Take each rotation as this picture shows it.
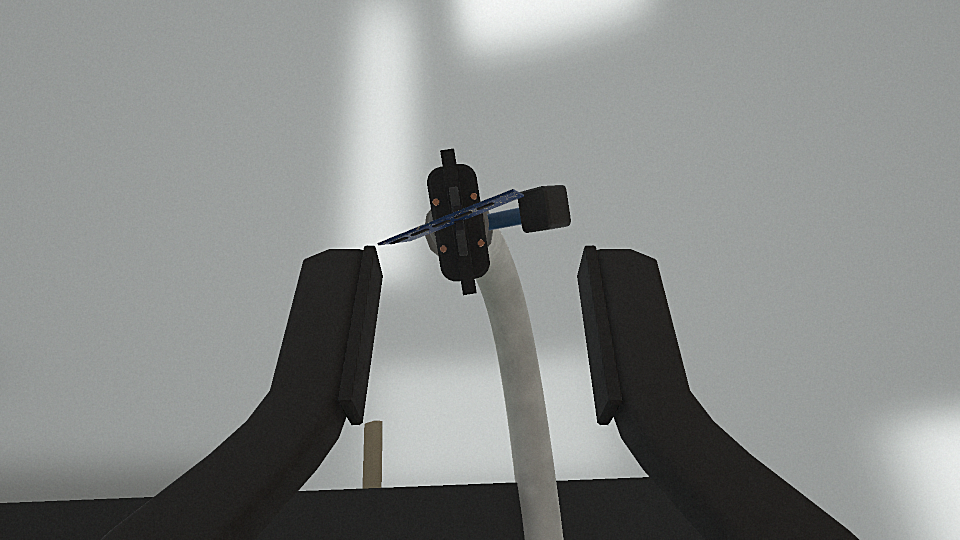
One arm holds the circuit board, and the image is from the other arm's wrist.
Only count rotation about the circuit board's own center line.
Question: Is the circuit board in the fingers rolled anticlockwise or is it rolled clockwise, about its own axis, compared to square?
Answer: anticlockwise
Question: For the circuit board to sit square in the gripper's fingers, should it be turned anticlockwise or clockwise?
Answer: clockwise
